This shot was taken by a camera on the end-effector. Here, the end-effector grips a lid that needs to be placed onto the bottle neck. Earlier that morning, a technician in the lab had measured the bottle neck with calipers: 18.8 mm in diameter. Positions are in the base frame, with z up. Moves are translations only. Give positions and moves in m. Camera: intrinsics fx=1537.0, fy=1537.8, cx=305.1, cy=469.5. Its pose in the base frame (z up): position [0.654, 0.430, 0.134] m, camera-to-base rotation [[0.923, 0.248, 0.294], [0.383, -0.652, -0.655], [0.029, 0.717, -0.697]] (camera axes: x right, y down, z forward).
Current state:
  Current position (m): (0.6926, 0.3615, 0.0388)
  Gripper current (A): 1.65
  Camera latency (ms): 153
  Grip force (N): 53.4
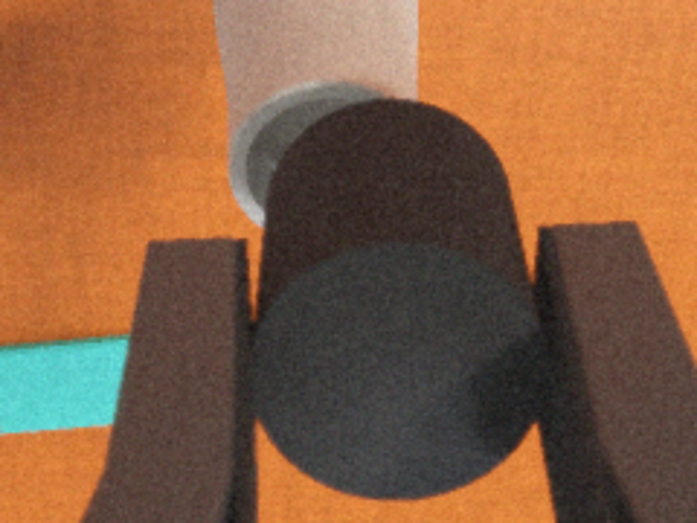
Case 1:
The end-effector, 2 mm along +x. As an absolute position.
(0.6946, 0.3615, 0.0388)
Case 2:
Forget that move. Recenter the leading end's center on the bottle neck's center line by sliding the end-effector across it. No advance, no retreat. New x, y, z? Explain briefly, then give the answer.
Now at (0.6926, 0.3615, 0.0388)
Move by (-0.0043, -0.0031, 0.0000)
x: 0.6926 - 0.0043 = 0.6883
y: 0.3615 - 0.0031 = 0.3584
z: 0.0388 + 0.0000 = 0.0388
Answer: (0.6883, 0.3584, 0.0388)
